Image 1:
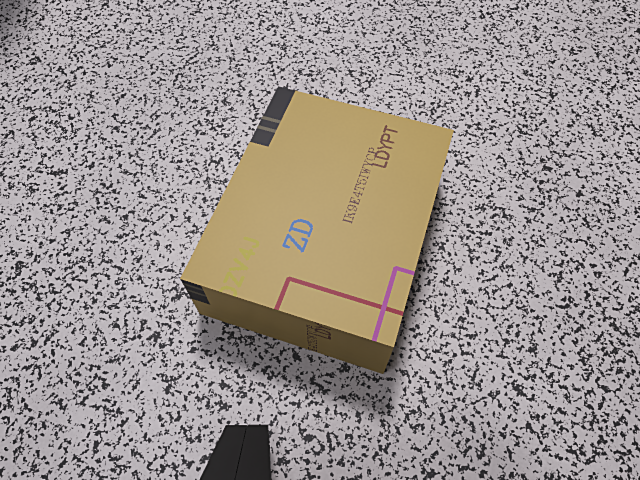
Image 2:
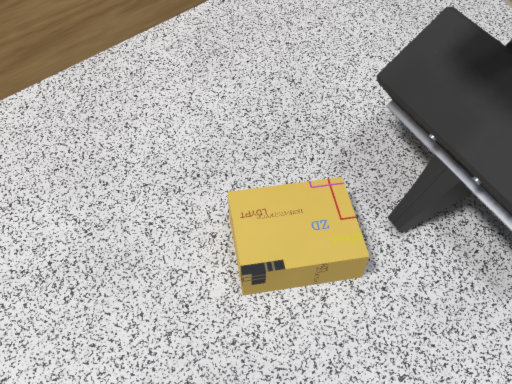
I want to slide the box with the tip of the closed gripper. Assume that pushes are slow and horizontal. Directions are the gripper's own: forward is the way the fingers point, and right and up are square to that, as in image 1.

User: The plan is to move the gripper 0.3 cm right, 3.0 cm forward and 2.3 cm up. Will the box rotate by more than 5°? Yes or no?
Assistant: Yes
